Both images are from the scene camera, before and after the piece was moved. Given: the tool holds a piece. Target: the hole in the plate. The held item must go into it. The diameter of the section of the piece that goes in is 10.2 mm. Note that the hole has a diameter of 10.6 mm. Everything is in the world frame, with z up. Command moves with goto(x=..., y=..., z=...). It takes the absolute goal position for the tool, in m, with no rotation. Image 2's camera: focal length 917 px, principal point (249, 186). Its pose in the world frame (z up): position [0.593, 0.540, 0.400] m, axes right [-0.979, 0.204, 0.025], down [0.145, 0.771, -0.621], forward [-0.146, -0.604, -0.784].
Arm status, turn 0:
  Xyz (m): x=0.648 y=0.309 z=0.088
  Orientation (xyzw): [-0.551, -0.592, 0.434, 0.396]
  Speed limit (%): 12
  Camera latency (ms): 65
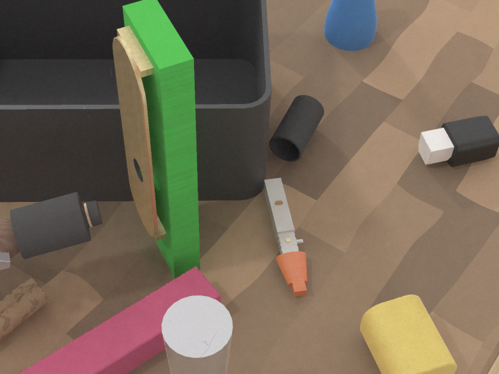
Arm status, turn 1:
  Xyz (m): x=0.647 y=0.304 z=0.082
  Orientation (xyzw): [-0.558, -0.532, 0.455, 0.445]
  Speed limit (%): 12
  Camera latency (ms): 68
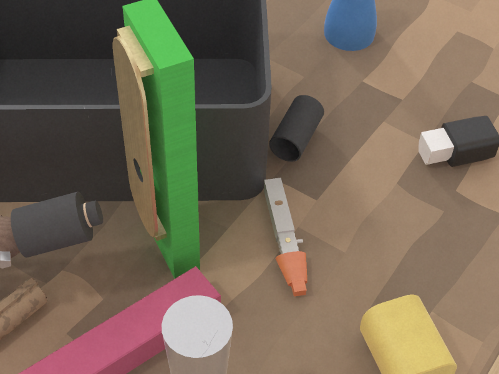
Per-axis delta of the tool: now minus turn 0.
x=-0.001 y=-0.005 z=-0.006

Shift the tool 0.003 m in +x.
goto(x=0.650, y=0.304, z=0.082)

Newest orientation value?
[-0.558, -0.532, 0.455, 0.445]
